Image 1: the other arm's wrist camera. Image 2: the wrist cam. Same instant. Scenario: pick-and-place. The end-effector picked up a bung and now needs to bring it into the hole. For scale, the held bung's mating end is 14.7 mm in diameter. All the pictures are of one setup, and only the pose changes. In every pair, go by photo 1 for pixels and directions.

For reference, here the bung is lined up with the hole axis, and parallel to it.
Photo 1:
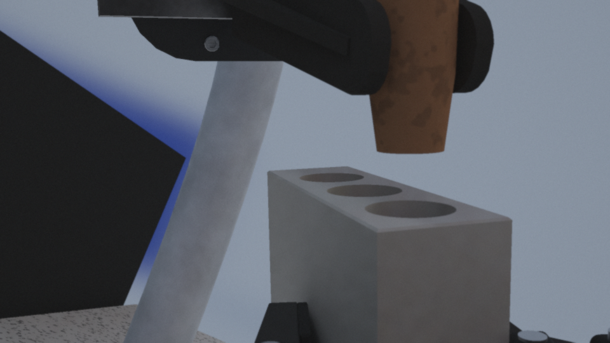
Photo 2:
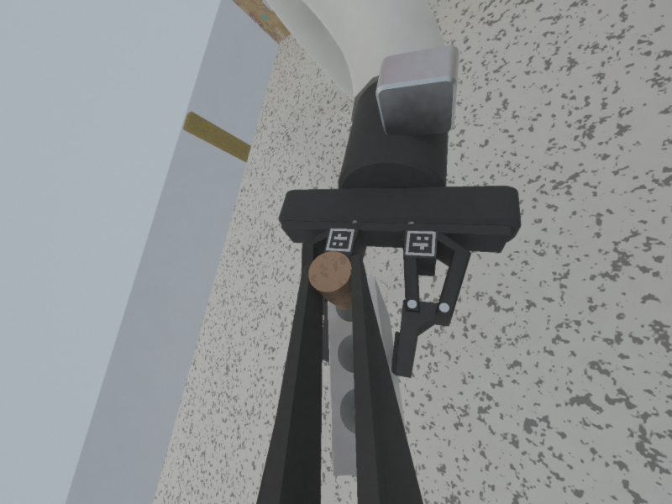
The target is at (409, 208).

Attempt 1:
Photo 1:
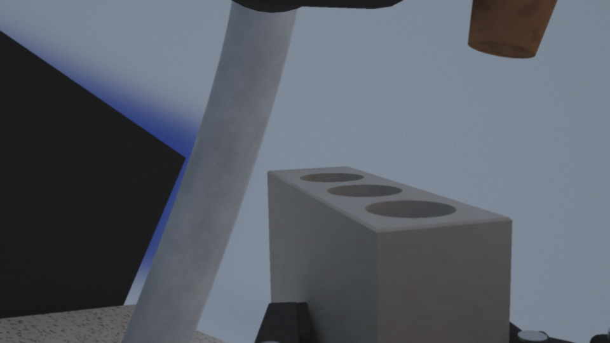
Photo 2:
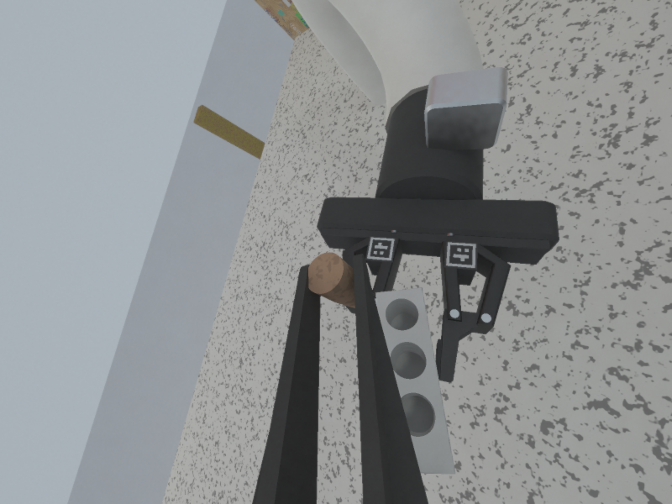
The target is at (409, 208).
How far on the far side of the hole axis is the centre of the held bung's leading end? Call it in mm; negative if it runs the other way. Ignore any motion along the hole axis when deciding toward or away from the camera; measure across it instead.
+6.6

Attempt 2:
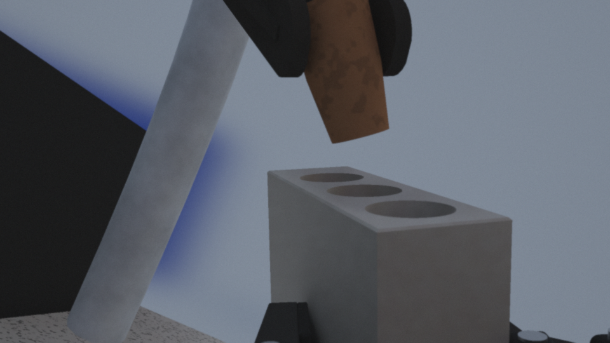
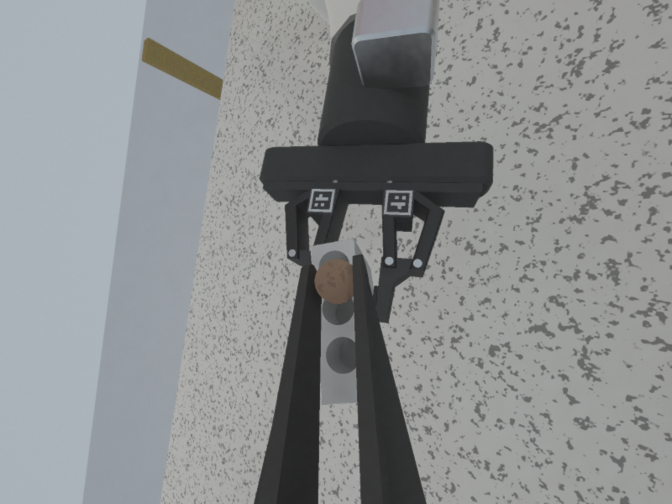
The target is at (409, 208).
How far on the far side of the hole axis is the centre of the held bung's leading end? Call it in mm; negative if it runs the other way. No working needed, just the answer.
+11.8
